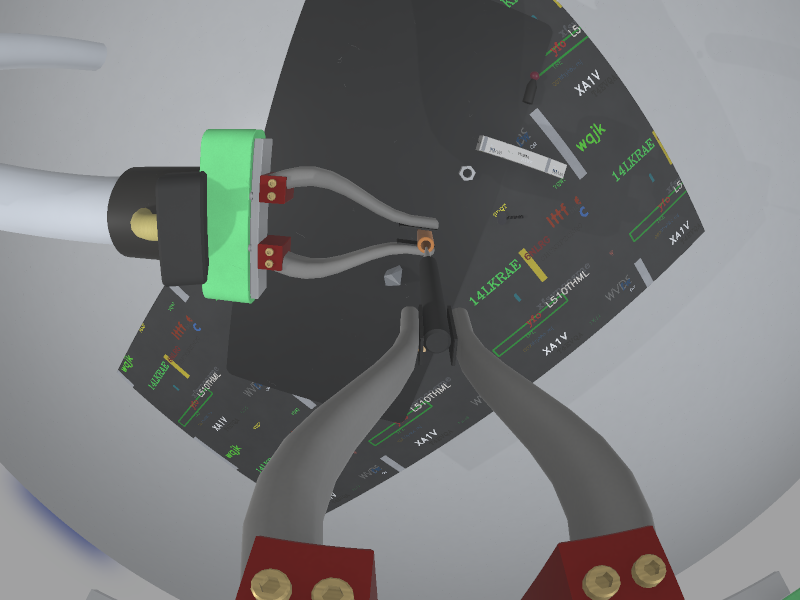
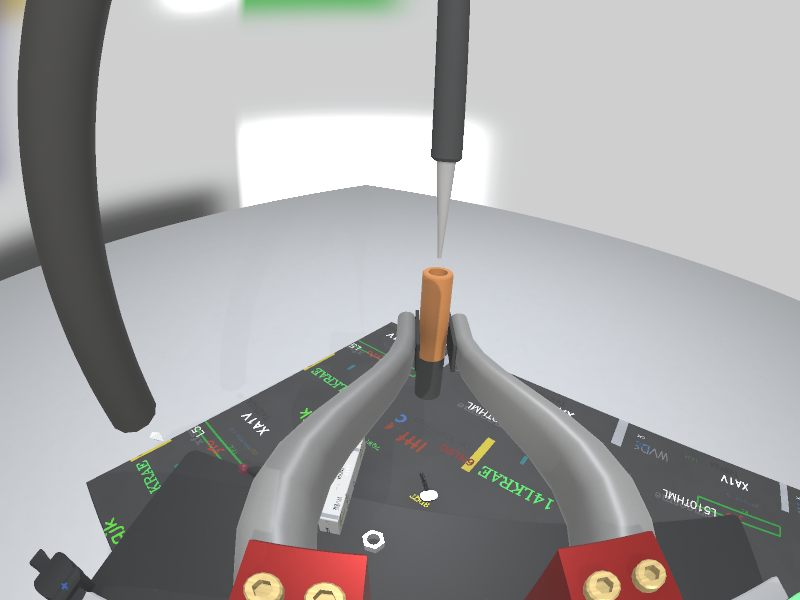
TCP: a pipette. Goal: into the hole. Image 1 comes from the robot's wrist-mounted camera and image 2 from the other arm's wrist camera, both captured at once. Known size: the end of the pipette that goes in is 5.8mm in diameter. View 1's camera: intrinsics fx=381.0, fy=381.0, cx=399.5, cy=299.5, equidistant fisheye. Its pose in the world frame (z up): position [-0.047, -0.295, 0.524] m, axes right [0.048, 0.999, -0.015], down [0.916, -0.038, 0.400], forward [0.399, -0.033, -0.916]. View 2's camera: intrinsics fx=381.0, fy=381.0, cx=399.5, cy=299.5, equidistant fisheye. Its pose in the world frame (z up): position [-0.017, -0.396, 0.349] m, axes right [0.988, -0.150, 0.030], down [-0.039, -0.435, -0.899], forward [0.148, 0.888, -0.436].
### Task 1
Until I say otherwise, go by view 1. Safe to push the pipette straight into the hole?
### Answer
Yes. It's lined up and straight, so guide it straight in.
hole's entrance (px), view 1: (425, 245)
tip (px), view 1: (426, 247)
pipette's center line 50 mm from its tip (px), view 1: (429, 277)
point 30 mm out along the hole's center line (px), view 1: (427, 260)
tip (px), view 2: (439, 258)
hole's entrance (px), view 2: (438, 272)
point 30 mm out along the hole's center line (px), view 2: (445, 178)
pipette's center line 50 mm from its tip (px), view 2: (450, 95)
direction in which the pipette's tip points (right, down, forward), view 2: [-0.03, 0.89, 0.45]
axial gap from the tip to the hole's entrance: 0.48 cm
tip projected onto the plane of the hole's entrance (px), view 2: (438, 272)
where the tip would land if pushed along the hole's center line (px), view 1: (425, 245)
